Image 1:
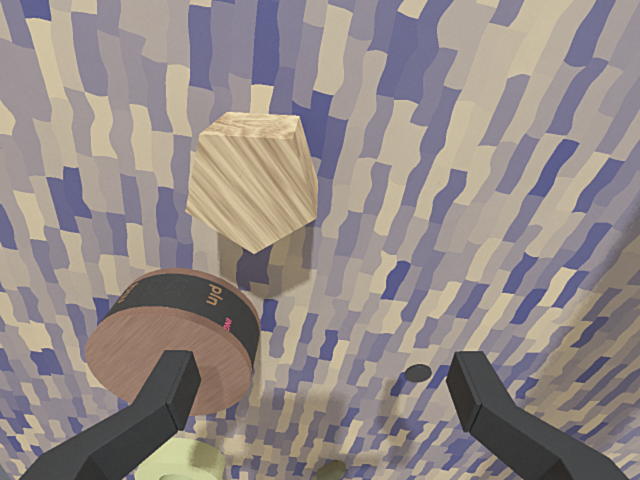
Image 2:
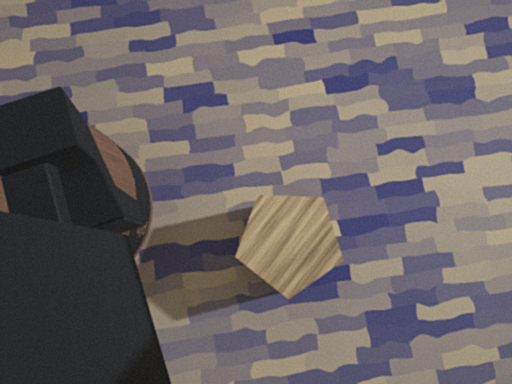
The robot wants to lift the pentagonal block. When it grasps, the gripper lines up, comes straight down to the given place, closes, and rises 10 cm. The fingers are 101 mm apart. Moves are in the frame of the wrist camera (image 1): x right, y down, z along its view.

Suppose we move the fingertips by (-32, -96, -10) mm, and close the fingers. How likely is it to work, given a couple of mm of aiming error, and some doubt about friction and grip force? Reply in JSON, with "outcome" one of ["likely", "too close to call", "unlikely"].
{"outcome": "likely"}

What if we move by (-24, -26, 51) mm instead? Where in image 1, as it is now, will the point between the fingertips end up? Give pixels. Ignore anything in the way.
(279, 284)

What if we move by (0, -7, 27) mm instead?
(322, 330)

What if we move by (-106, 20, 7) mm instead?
(71, 406)

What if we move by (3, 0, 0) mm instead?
(330, 365)

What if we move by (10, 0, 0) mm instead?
(347, 365)

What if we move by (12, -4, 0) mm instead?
(353, 354)

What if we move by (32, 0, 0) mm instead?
(403, 365)

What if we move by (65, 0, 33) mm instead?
(451, 340)
